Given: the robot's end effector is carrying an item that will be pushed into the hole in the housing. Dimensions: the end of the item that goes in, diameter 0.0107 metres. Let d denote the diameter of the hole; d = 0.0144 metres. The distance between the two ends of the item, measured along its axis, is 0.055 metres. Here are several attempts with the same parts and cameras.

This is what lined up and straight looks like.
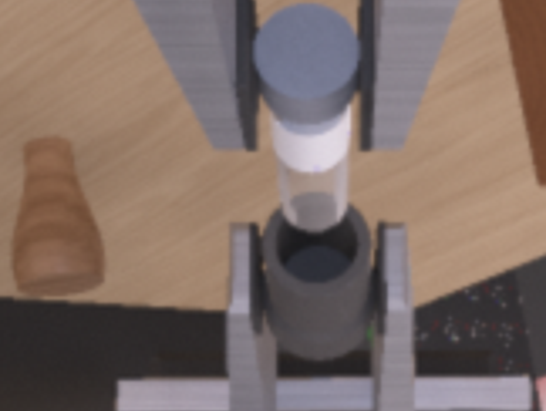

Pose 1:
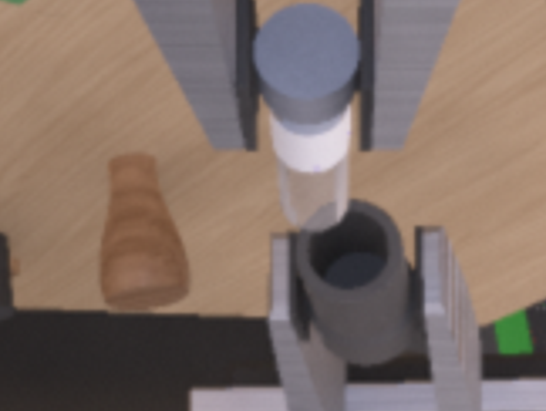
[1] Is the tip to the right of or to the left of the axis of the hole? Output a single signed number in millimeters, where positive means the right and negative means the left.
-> -3
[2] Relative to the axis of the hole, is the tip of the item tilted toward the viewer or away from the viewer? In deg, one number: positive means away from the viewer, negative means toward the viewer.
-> 2
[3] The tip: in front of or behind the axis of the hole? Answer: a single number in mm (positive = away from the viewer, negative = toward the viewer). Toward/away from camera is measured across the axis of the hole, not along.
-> 1
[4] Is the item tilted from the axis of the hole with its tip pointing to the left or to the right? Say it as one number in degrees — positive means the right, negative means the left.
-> -5
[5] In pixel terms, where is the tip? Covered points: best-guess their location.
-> (314, 200)
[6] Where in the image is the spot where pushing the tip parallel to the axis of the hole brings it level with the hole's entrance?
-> (330, 249)
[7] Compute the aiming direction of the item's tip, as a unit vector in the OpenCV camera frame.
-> [-0.02, 0.33, 0.94]
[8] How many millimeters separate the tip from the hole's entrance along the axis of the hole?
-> 26 mm

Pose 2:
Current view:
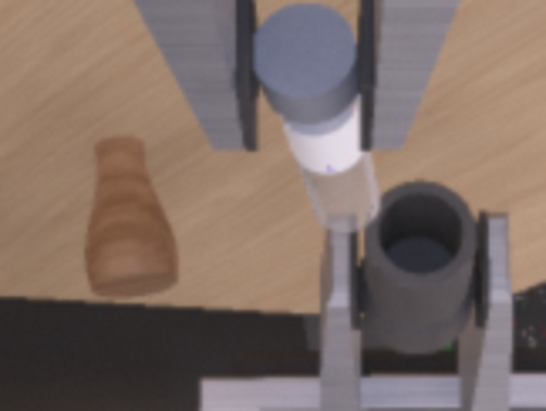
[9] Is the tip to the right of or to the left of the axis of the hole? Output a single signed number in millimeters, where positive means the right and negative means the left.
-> -12
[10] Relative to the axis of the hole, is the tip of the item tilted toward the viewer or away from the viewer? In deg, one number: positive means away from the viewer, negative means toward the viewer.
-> 0
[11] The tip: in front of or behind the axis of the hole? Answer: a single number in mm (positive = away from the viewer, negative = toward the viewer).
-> 0
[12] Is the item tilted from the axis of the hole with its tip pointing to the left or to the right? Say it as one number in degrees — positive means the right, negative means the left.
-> 4
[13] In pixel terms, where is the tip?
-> (346, 203)
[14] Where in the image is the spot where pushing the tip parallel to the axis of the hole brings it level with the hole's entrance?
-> (349, 234)
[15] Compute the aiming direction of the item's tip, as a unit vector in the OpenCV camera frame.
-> [0.08, 0.34, 0.94]
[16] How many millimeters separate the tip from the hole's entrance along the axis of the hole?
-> 16 mm

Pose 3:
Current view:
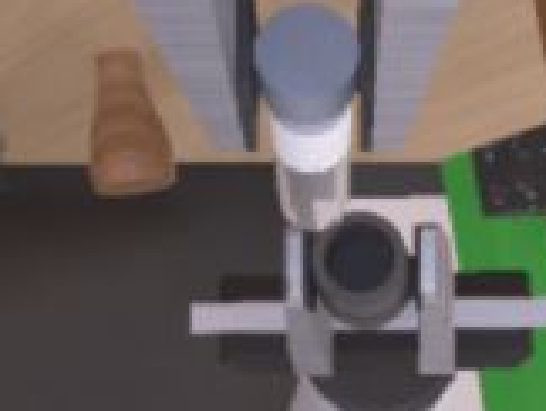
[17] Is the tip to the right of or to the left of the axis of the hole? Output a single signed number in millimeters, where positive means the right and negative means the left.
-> -5
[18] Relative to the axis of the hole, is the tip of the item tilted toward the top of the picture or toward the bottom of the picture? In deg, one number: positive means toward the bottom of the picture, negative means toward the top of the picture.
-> 10
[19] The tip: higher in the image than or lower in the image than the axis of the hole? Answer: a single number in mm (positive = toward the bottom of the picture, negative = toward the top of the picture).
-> -1
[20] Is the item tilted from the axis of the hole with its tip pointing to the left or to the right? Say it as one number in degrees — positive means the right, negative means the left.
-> -3
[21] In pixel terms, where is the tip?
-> (314, 200)
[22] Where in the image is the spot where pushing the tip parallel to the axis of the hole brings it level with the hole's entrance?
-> (334, 252)
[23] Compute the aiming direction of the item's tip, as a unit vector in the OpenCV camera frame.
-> [-0.02, 0.33, 0.94]
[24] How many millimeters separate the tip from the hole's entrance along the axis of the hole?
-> Unclear when looking along the axis: roughly 43 to 73 mm. A side view would settle it.

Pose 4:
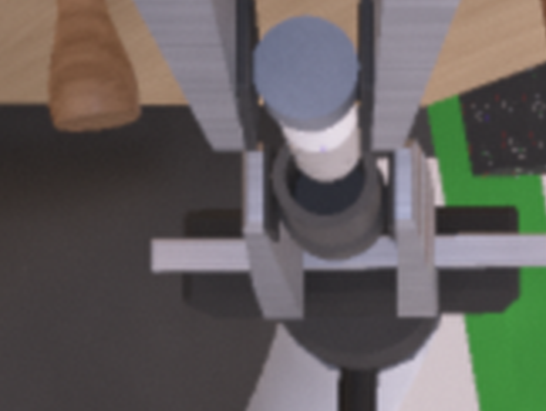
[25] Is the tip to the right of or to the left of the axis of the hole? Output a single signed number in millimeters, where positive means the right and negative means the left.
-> 2
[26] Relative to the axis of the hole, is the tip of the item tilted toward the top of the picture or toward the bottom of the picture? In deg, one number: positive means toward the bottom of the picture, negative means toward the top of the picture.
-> 0
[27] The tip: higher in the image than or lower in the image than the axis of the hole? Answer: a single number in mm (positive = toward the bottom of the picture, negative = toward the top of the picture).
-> 0
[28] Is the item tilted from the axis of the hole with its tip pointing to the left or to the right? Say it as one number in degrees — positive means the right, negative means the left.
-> 0
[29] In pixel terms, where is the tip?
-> (326, 148)
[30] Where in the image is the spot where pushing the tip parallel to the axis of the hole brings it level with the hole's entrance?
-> (334, 175)
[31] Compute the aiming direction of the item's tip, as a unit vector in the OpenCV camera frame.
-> [0.02, 0.14, 0.99]
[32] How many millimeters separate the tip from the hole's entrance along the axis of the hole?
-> Unclear when looking along the axis: roughly 11 to 37 mm. A side view would settle it.

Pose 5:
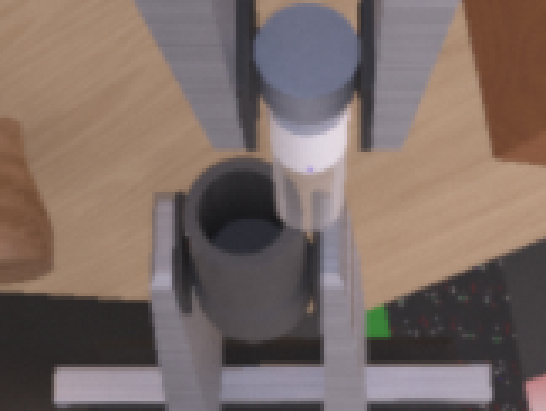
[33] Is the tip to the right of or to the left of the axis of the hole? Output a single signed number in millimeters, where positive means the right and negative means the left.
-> 11
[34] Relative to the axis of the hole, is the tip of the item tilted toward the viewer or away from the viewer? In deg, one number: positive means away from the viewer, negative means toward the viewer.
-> 0
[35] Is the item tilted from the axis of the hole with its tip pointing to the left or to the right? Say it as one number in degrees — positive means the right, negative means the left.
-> -1
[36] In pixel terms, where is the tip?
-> (309, 201)
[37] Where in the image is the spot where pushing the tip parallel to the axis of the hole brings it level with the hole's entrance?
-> (309, 206)
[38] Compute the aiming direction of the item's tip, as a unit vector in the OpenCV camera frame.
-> [-0.03, 0.33, 0.94]
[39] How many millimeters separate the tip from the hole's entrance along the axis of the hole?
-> 2 mm

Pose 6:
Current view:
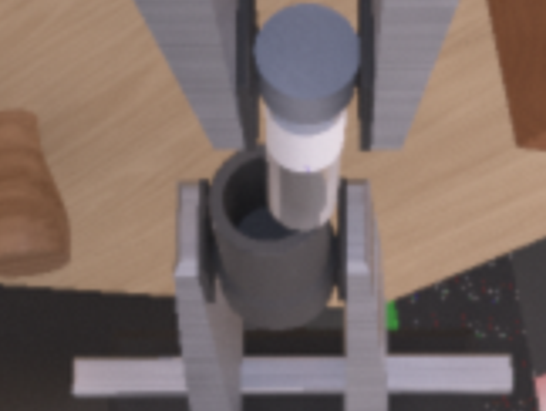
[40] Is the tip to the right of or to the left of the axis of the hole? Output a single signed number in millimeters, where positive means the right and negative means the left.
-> 5
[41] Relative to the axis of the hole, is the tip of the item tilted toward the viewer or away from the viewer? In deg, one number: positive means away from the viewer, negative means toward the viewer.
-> 0
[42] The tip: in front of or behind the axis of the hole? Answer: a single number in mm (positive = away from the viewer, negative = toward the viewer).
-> -1
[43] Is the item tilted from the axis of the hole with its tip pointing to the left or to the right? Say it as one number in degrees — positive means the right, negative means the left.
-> -2
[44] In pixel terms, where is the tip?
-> (302, 199)
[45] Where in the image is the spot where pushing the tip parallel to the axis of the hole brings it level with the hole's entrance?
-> (302, 200)
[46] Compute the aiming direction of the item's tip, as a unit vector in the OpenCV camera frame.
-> [-0.05, 0.33, 0.94]
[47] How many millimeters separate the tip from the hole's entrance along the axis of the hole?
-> 0 mm
